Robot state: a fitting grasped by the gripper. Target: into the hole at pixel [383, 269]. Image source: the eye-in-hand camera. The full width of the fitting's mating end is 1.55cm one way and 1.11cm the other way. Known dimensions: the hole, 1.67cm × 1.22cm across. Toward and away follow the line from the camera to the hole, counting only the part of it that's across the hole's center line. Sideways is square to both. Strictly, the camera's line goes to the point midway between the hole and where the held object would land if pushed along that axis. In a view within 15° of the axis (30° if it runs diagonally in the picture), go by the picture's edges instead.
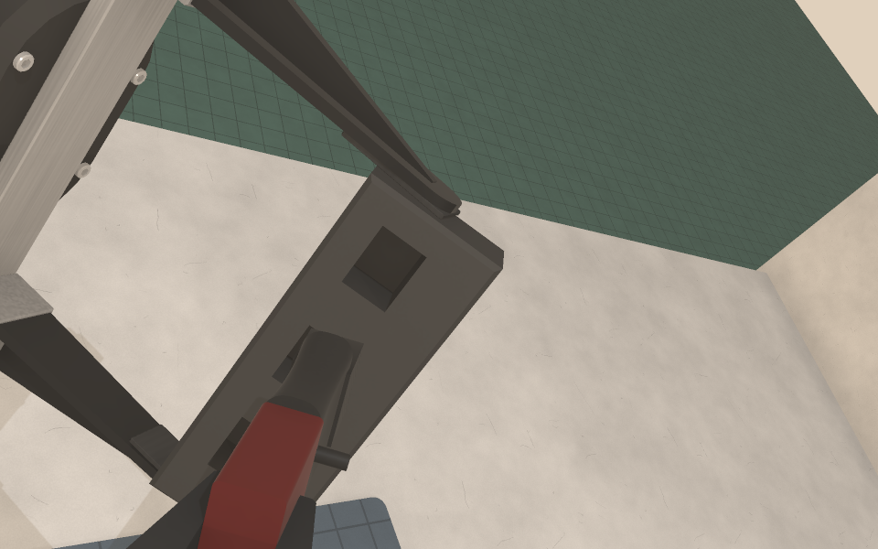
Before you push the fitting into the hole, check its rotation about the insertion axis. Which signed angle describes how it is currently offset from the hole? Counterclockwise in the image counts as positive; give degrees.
+20°
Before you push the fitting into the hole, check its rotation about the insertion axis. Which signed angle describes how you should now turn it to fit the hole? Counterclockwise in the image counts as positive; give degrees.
-20°
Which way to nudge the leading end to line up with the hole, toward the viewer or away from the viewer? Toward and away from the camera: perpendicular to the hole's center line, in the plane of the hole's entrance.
Toward
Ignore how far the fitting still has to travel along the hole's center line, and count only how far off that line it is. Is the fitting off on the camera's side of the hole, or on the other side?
the other side
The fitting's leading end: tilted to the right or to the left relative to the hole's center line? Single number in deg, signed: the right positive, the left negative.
0
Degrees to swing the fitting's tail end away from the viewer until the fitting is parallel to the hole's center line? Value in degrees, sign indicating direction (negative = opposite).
2
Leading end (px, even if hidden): [329, 368]
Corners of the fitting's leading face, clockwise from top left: [313, 328], [362, 343], [345, 407], [296, 393]
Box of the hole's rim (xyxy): [341, 225, 426, 312]
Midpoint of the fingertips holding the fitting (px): [264, 496]
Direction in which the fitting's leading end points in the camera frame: [0.07, -0.28, 0.96]
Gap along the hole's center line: 26.5 mm
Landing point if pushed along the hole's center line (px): [352, 322]
